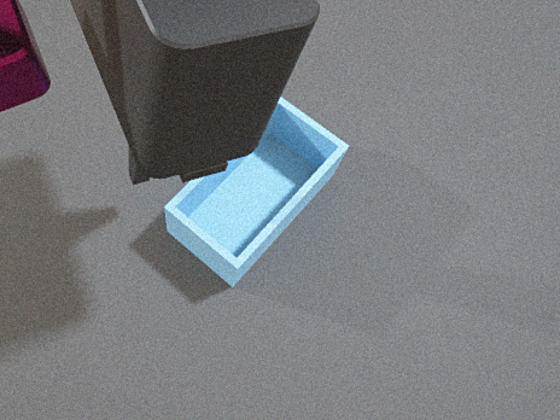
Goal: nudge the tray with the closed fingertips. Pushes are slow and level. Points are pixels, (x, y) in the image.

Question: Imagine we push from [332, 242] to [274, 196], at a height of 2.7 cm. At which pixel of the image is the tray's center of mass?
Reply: [254, 192]

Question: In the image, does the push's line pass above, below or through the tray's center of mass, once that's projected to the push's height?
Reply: Through it

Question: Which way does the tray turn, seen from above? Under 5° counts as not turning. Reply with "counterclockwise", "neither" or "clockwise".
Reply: neither
